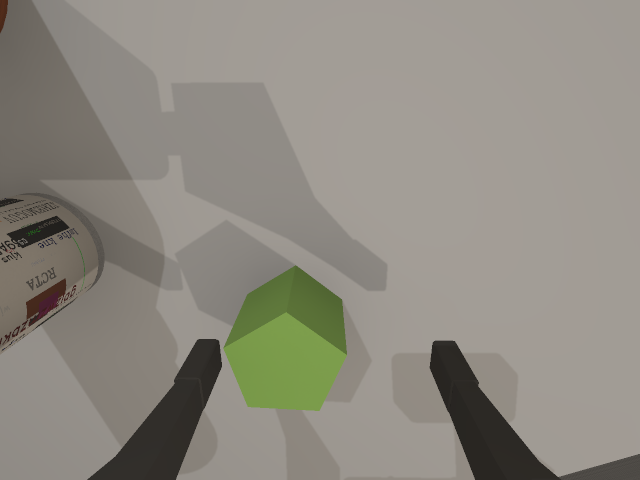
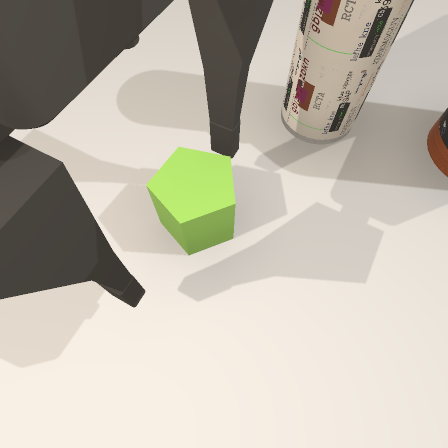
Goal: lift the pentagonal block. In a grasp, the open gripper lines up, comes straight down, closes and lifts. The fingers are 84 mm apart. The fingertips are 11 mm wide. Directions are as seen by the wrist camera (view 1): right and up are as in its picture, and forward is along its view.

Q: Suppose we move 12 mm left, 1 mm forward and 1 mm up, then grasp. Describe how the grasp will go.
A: It's held firmly, and lifts cleanly.

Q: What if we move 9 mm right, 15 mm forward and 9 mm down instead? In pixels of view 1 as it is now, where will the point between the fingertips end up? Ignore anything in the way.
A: (344, 364)

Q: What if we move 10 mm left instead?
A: (300, 354)
